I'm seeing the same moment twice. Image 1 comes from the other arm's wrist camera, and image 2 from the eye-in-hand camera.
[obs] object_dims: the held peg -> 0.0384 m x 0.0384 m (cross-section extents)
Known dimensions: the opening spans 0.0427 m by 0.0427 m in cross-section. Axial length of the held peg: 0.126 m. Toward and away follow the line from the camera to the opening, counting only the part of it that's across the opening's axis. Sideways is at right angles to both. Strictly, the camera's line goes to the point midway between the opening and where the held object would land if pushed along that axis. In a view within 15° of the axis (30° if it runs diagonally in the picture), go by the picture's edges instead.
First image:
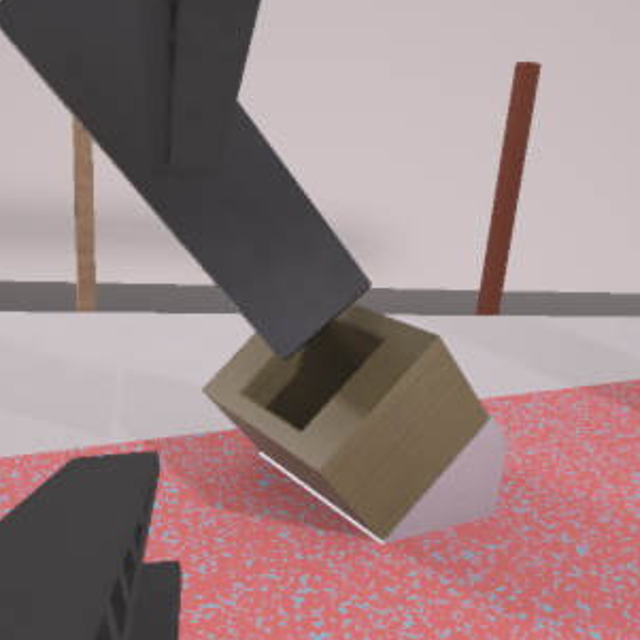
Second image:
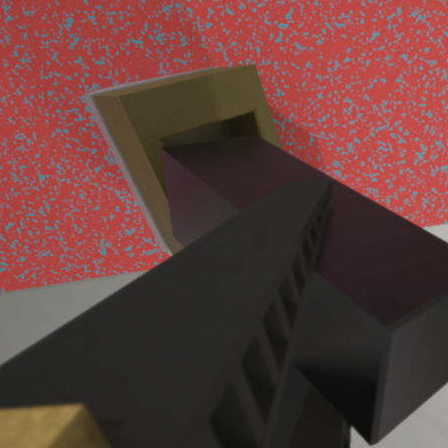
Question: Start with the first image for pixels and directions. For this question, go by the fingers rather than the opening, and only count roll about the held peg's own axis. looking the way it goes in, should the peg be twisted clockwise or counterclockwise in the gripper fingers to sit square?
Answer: counterclockwise
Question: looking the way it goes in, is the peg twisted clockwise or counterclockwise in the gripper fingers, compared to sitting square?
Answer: clockwise
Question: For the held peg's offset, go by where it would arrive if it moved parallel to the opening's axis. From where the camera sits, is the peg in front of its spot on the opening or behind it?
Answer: behind
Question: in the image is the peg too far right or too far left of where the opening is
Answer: too far right
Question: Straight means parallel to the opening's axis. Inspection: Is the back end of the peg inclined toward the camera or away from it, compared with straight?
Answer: The back end is inclined 13° away from the camera.
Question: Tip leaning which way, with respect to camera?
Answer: Toward the camera.
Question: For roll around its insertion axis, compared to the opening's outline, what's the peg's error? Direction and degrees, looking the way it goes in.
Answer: Clockwise 11°
